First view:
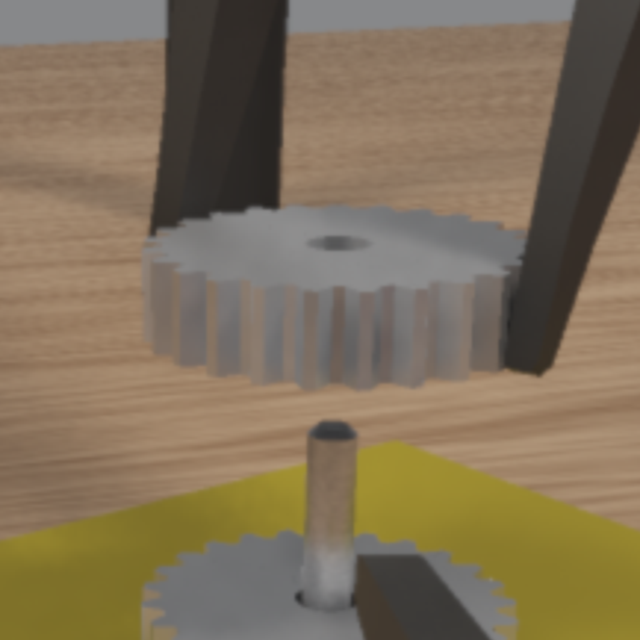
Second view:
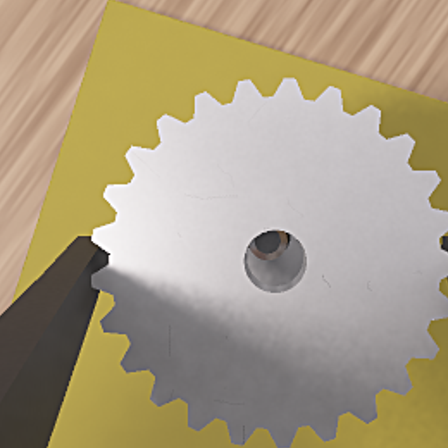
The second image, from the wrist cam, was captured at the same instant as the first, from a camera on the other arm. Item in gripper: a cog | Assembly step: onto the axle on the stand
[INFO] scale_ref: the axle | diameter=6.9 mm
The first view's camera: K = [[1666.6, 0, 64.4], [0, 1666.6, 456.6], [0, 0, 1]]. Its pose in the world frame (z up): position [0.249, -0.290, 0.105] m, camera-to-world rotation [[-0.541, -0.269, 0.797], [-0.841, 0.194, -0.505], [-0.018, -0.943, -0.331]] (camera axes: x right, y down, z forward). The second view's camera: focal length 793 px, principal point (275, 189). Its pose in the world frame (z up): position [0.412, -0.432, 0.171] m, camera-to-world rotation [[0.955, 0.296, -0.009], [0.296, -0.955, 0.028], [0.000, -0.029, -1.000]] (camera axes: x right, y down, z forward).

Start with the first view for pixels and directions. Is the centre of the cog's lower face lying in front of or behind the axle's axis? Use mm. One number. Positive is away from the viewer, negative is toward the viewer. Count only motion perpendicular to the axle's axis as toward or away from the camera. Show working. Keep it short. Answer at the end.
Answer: Leading end at (336, 332), axle at (333, 425)
Gap along the axis ≈ 12.4 mm
Pushed straight on, it lands at (333, 419)
Its miss has a component of 5.8 px away from the viewer
Scale that way ≈ 2.25 px/mm
Offset = 5.8 / 2.25 = 2.6 mm
Answer: +2.6
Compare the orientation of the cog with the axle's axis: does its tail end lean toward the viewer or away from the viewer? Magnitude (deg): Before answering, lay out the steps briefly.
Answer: If it were straight, the cog would be seen about 75° from end-on
It's seen about 74° from end-on
Its tail end leans 75 - 74 = 1° toward the viewer, so its leading end points away from the viewer
Answer: Toward, 1°
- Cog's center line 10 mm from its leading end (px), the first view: (338, 260)
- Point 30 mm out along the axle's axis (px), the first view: (341, 207)
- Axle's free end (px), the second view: (267, 240)
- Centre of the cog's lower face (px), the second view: (275, 257)
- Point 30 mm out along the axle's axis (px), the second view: (265, 248)
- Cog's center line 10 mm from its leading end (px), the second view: (275, 260)
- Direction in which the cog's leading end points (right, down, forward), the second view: [0.00, 0.04, 1.00]
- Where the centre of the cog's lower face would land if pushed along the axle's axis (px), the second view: (275, 253)
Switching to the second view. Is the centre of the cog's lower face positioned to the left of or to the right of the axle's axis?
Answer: Right
